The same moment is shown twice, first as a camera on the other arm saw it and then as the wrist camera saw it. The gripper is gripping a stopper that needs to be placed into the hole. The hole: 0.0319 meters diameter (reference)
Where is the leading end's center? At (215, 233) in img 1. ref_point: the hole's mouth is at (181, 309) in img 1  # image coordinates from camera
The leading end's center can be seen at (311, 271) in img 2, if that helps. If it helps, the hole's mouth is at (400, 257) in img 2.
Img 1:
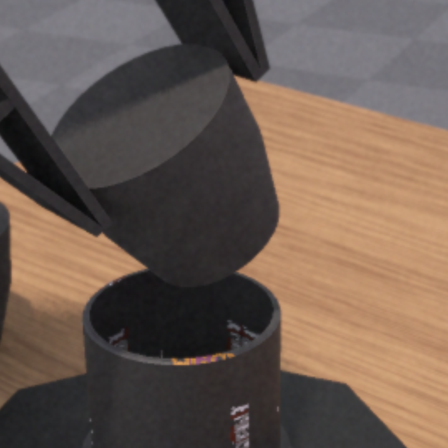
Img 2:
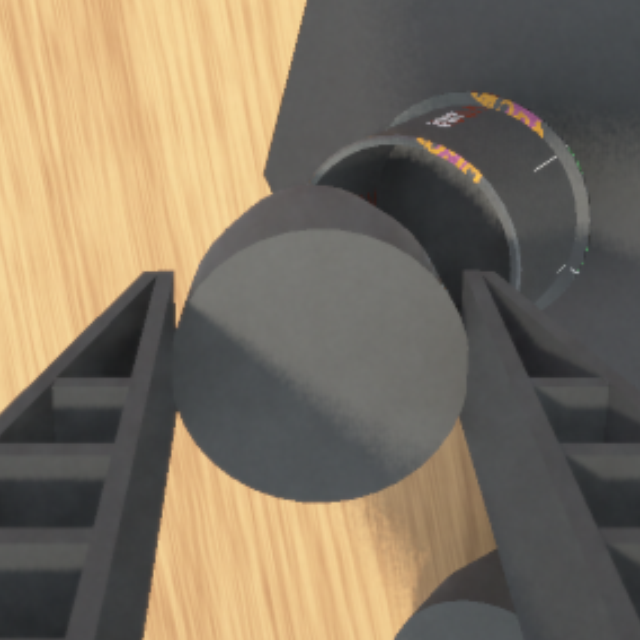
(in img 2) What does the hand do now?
Swing the stopper's rear end 28 degrees to the left and 5 degrees toward the top of the picture, pivoting on its leading end. Move the stopper 7.6 mm to the right. Then push it straight in.
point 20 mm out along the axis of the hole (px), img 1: (177, 205)
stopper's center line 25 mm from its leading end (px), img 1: (146, 128)
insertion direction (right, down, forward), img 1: [0.03, 0.89, 0.46]
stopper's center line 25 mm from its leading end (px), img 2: (318, 356)
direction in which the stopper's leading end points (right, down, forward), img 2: [0.00, -0.26, 0.97]
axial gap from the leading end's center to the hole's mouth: 12.4 mm
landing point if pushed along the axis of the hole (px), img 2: (350, 248)
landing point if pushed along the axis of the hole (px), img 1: (216, 296)
